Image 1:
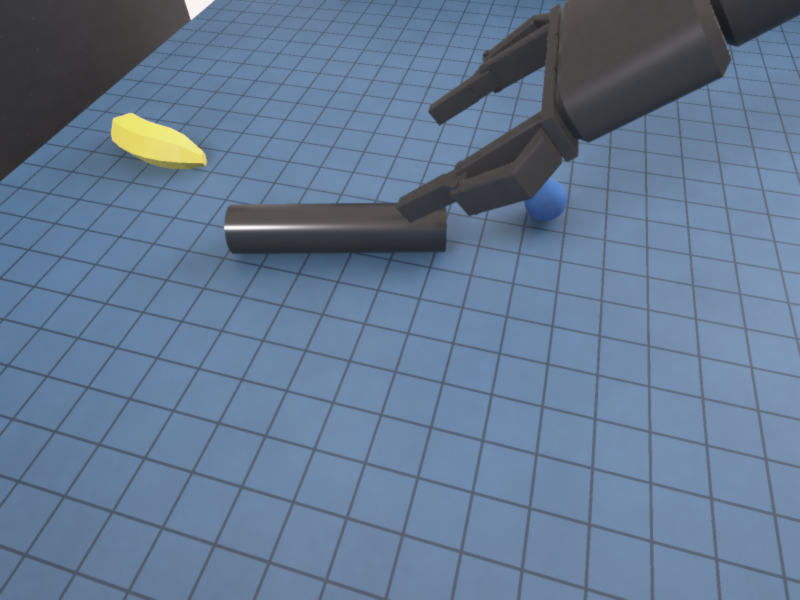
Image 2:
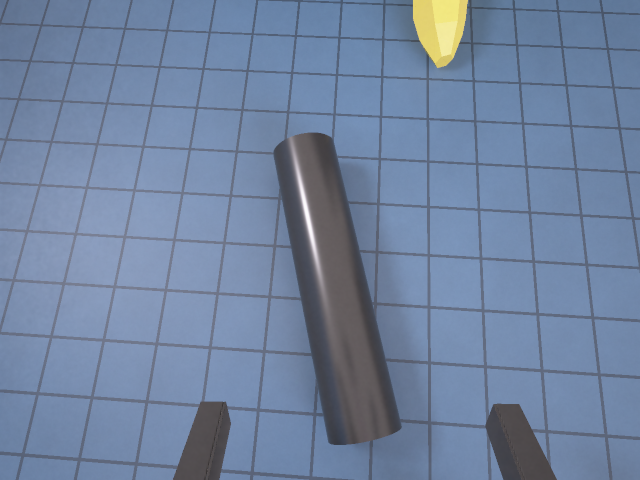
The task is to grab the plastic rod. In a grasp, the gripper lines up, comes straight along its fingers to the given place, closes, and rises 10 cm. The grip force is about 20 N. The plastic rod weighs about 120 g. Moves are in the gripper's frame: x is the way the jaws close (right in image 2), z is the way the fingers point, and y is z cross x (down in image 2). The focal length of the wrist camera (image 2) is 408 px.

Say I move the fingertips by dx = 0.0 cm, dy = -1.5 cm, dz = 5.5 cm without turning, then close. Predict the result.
The fingers miss it, and close on air.

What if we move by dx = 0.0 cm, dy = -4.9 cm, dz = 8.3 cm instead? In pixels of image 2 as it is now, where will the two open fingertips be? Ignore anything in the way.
(252, 169) and (450, 168)

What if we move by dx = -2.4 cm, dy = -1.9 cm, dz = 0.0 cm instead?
(142, 376) and (422, 378)

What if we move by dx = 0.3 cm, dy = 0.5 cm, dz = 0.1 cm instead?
(241, 417) and (494, 420)
